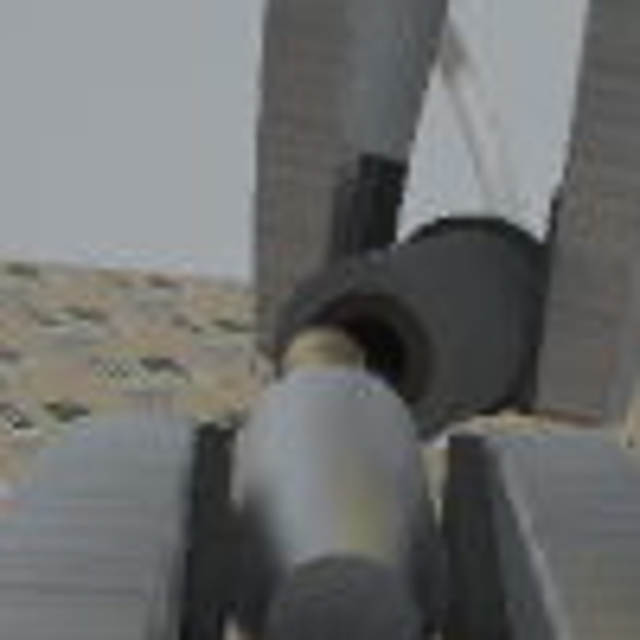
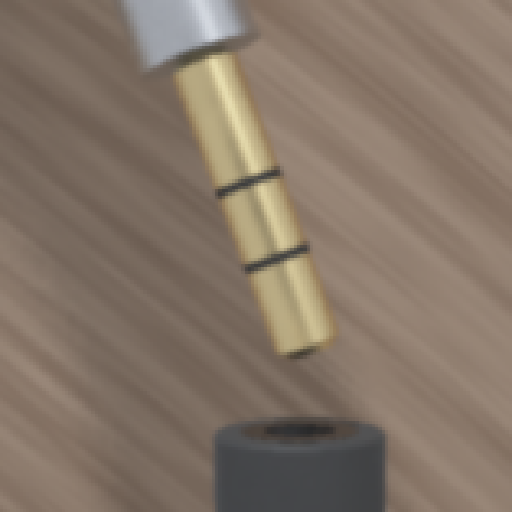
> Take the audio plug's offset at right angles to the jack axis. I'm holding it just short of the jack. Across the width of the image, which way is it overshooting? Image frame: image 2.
To the right.
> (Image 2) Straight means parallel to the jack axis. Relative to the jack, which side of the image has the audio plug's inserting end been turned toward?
Right
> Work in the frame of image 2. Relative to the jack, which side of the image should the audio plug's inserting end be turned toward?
Left
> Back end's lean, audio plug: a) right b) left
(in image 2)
b
